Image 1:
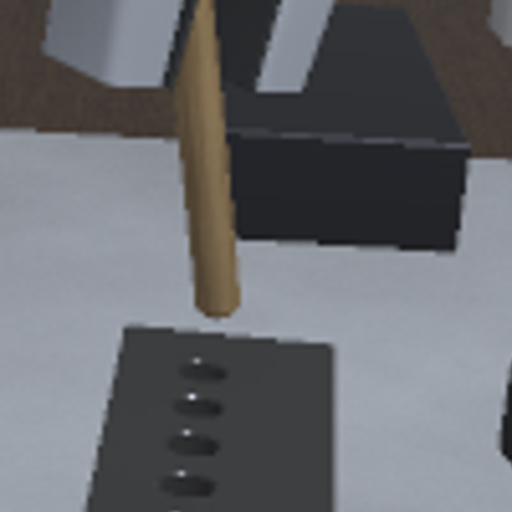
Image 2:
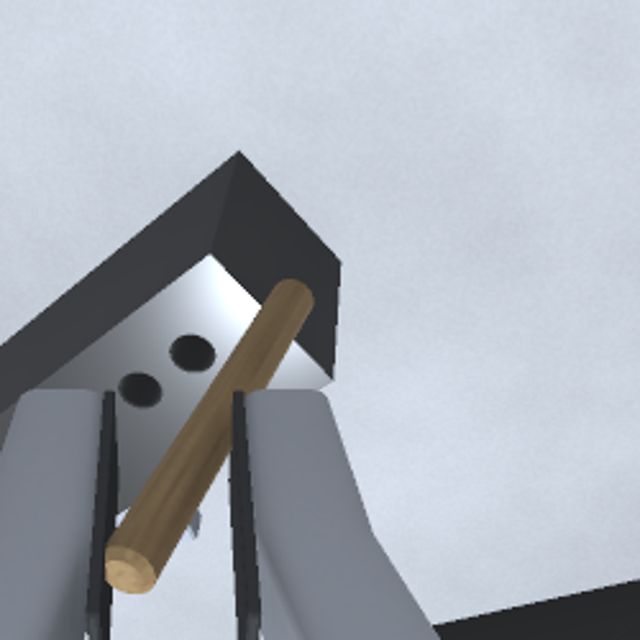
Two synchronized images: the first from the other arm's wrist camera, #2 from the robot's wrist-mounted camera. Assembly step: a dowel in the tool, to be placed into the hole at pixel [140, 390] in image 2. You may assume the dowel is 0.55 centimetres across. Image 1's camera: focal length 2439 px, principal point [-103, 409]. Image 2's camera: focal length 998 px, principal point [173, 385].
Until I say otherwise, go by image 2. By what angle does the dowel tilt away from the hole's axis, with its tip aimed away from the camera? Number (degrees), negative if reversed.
0.0
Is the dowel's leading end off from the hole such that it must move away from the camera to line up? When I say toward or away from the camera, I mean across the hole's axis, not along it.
Yes
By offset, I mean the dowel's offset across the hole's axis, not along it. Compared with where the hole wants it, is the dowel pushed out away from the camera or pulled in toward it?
Pulled in
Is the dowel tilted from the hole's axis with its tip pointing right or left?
Right
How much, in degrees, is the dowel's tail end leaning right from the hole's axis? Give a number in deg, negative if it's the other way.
-12.4
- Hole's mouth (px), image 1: [197, 406]
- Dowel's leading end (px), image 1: [219, 311]
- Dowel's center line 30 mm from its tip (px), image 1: [196, 82]
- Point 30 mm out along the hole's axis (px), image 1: [223, 147]
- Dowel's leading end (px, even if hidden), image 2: [294, 295]
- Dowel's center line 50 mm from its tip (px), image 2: [139, 548]
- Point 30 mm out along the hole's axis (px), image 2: [91, 539]
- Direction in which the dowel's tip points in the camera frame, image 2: [0.37, -0.52, 0.77]
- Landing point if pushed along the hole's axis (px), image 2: [294, 291]
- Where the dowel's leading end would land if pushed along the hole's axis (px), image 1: [218, 318]
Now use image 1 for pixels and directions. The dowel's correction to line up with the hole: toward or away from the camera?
Toward
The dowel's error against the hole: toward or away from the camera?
Away
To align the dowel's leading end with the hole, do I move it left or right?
Left
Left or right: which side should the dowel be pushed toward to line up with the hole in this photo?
left
